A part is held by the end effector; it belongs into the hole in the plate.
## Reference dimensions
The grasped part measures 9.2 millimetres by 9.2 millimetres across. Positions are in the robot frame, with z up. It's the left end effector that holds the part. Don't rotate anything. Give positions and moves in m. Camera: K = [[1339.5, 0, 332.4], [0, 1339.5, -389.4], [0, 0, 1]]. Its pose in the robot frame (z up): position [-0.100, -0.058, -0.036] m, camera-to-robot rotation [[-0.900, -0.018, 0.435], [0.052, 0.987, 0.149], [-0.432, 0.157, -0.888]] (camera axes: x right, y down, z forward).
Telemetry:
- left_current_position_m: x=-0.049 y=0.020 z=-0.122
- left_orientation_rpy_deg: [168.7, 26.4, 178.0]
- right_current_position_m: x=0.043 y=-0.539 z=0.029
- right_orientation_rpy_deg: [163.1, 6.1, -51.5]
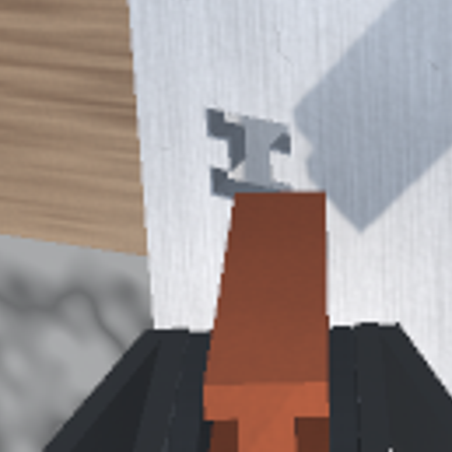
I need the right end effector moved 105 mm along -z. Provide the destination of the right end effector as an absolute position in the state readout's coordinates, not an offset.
x=0.043 y=-0.539 z=-0.076

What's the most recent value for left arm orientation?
[168.7, 26.4, 178.0]
